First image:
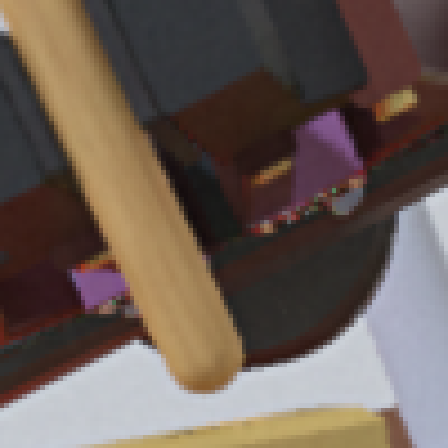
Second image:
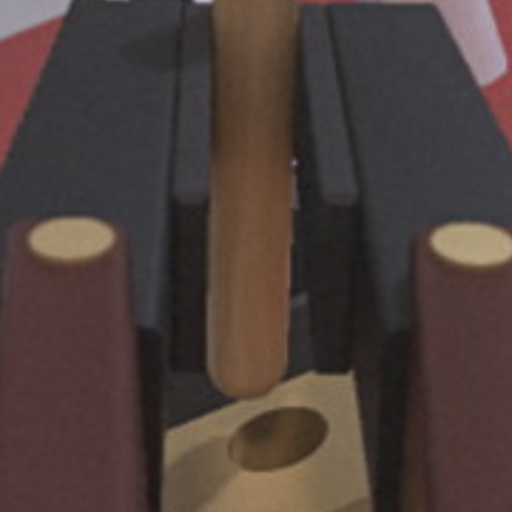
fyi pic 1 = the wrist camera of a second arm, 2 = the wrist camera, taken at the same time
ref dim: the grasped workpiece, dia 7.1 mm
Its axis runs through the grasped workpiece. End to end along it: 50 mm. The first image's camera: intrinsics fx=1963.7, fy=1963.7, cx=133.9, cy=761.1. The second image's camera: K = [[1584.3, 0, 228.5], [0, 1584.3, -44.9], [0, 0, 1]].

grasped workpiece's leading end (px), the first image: (220, 390)
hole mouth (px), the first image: (208, 429)
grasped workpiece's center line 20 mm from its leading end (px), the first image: (124, 183)
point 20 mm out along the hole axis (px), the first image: (173, 206)
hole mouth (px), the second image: (277, 438)
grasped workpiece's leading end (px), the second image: (246, 393)
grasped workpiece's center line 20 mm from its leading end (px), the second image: (251, 189)
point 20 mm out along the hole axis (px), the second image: (216, 240)
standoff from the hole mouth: 3 mm
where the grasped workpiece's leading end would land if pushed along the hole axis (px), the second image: (255, 424)
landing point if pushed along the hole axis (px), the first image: (226, 427)

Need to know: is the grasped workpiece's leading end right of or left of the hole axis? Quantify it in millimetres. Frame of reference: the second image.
left, 1 mm

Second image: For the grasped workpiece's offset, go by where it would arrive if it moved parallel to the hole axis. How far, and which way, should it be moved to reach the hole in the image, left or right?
1 mm right

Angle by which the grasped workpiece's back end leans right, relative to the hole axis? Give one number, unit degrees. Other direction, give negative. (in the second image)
16

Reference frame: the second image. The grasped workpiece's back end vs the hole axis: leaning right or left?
right

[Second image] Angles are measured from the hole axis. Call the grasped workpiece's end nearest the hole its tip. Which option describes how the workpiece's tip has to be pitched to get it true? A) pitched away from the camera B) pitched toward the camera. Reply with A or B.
B

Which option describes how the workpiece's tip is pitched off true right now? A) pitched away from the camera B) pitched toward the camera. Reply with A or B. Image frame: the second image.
A

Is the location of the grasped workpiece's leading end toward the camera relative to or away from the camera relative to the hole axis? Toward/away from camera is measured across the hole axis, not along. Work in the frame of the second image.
away

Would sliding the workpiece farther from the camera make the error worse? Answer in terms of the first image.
No

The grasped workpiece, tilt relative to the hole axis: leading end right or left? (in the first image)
right

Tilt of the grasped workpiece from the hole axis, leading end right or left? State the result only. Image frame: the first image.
right
